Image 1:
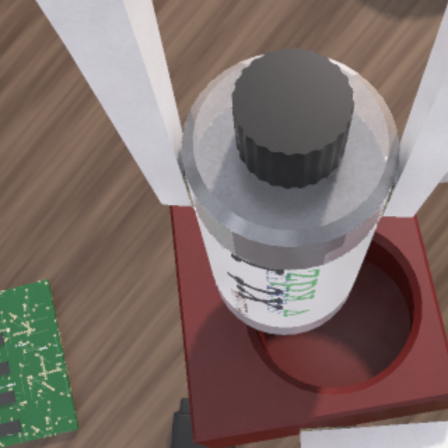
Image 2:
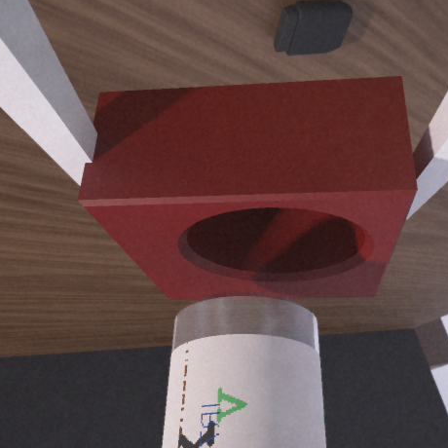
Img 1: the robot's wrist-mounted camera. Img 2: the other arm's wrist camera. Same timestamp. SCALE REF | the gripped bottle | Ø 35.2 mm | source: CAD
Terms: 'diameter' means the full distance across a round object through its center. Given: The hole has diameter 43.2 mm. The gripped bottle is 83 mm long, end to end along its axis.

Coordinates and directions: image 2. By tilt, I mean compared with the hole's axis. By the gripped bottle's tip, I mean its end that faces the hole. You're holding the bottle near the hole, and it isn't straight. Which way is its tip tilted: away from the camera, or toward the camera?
away

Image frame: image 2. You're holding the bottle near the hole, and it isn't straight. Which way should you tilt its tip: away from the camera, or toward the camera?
toward

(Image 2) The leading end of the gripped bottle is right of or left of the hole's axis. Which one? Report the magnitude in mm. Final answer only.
left, 7 mm

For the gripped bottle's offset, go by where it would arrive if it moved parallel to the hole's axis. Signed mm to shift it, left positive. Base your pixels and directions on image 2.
-7 mm

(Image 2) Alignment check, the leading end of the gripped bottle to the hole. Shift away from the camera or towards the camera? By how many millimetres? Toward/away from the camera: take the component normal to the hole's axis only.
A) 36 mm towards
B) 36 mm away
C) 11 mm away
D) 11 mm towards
D

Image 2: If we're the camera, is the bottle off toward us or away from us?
away from us

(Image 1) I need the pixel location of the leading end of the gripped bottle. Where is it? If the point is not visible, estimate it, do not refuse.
(284,267)

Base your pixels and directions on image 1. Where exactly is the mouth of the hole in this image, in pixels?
(332,303)

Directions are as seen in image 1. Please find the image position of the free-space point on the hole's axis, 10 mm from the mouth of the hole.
(329,293)

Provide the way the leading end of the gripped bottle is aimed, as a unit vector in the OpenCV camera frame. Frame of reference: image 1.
[-0.02, 0.36, 0.93]

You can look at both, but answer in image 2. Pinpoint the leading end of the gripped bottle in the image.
(246,317)

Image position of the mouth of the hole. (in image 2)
(275,251)

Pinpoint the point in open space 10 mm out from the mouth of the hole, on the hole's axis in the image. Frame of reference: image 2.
(275,291)

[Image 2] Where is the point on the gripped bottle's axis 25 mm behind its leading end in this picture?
(244,424)

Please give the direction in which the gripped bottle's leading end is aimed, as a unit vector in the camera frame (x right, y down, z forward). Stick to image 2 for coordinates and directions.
[0.00, -0.83, 0.55]

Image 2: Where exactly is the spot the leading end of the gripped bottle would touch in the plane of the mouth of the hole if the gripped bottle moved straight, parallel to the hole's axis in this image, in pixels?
(247,266)

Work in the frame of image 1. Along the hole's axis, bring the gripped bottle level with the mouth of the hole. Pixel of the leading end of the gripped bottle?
(290,282)

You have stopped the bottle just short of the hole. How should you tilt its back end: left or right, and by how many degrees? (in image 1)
Left, 7°

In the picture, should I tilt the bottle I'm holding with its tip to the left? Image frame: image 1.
No
